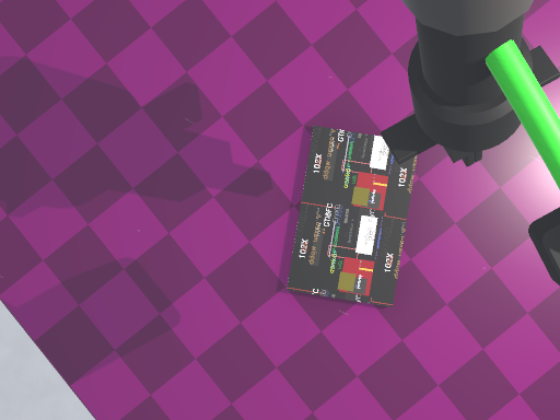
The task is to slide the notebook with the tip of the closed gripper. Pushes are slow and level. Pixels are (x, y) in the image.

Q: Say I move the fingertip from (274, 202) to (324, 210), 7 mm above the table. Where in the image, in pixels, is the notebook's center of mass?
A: (352, 216)

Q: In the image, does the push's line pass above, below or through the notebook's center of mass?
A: Through it

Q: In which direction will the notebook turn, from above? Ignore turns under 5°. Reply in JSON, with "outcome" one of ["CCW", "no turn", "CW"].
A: {"outcome": "no turn"}
